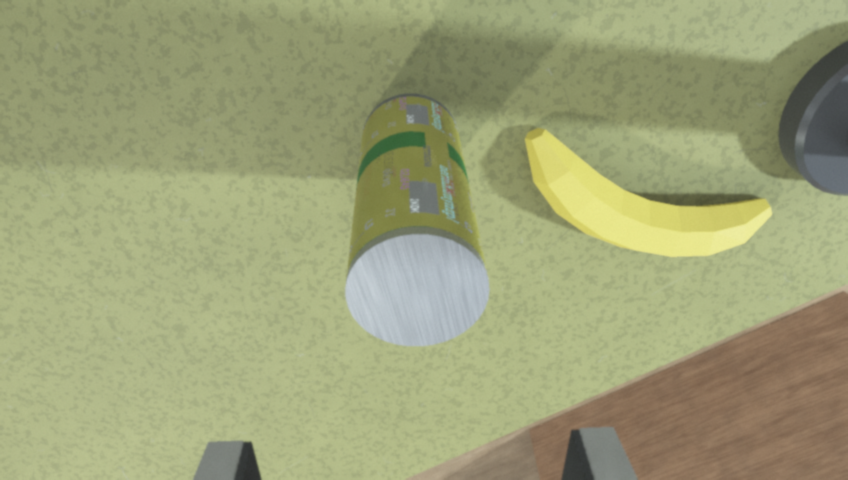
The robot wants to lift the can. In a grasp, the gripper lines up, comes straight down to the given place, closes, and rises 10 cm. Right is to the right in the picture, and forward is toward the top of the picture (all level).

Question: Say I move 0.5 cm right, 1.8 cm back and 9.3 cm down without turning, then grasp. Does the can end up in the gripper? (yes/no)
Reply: yes
